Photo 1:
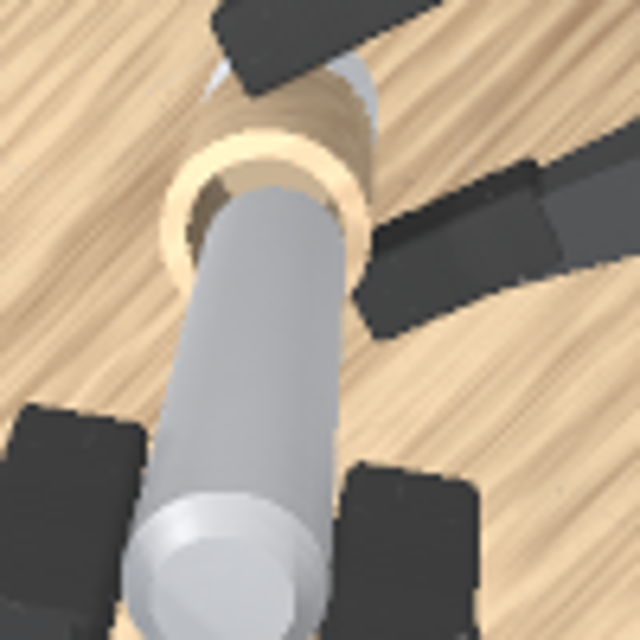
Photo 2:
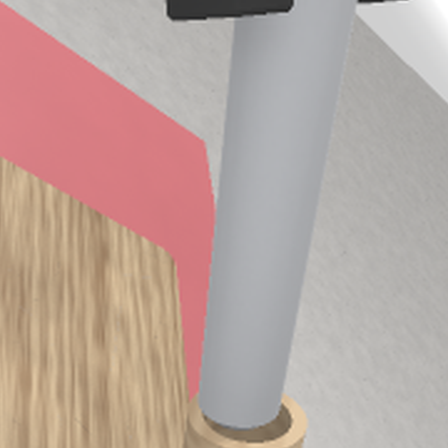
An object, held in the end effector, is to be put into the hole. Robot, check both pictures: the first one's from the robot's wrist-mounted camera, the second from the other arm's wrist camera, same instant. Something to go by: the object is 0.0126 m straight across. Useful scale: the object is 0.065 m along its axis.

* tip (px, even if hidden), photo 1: [275, 249]
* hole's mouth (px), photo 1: [264, 235]
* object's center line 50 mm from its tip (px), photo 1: [238, 493]
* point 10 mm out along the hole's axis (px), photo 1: [256, 271]
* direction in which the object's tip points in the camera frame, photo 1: [0.12, -0.47, 0.87]
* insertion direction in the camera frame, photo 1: [0.13, -0.47, 0.87]
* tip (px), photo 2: [237, 413]
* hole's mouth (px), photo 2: [247, 415]
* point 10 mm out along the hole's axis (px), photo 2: [256, 358]
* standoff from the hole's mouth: 0 mm
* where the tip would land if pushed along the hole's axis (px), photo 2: [237, 414]
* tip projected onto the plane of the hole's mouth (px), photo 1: [275, 248]

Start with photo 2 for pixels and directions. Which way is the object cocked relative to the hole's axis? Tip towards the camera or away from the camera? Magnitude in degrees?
away, 1 degree

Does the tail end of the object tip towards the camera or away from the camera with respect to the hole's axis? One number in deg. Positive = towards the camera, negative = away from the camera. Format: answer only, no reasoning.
1

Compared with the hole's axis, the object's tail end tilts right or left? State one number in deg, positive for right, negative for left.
-1

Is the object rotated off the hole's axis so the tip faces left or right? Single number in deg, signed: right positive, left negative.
1
